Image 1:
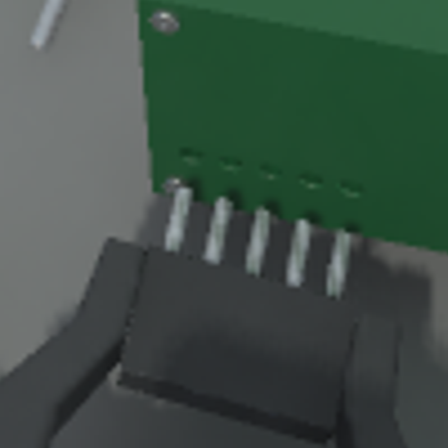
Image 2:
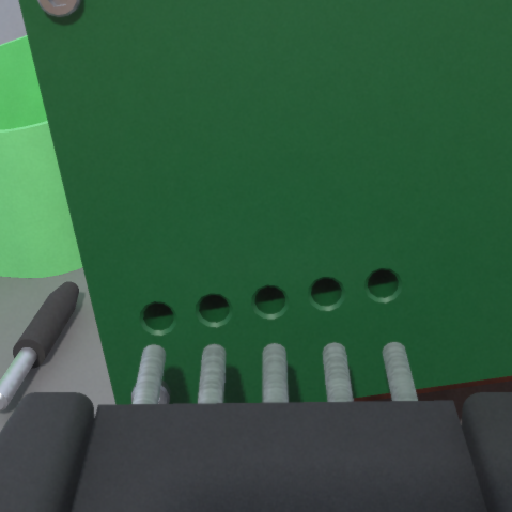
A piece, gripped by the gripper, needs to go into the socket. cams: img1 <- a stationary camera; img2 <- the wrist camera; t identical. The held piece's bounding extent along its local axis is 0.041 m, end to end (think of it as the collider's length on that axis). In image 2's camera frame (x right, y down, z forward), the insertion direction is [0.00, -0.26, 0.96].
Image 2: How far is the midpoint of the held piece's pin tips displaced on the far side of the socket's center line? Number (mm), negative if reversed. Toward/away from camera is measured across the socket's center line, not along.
3.7
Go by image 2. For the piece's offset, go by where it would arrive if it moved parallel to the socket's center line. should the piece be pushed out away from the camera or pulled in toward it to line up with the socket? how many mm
pulled in toward the camera, 3.7 mm
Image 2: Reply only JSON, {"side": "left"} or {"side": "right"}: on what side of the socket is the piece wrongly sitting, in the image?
{"side": "right"}
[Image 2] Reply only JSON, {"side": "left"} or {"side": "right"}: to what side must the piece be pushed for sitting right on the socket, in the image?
{"side": "left"}
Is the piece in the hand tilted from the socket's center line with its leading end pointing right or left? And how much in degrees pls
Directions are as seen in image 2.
left, 1°
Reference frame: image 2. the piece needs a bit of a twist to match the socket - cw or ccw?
ccw
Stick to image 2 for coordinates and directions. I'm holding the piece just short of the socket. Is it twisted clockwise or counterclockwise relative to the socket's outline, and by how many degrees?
Clockwise, 9 degrees.
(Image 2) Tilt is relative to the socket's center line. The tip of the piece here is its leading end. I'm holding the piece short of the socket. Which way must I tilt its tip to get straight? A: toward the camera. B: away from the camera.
B
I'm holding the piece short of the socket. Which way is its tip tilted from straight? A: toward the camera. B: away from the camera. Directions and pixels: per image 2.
A
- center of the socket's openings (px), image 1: (270, 171)
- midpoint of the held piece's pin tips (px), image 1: (264, 212)
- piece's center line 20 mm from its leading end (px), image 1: (244, 306)
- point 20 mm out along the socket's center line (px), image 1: (251, 258)
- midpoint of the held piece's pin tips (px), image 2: (274, 353)
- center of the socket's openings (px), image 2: (270, 302)
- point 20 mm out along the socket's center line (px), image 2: (268, 383)
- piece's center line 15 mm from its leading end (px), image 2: (276, 432)
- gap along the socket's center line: 7.2 mm
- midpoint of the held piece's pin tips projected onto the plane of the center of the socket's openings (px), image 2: (274, 325)
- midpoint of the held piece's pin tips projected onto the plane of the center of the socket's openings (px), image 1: (271, 182)
